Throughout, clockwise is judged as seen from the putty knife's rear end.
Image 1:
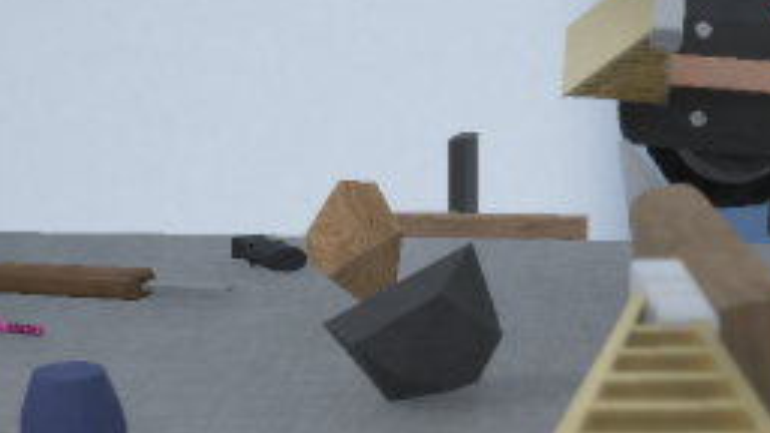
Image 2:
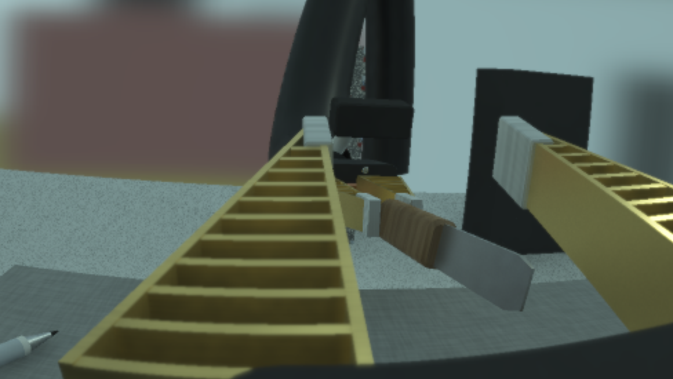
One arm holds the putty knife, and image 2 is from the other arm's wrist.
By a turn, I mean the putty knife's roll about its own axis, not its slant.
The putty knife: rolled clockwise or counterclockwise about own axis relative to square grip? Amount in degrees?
counterclockwise, 11°
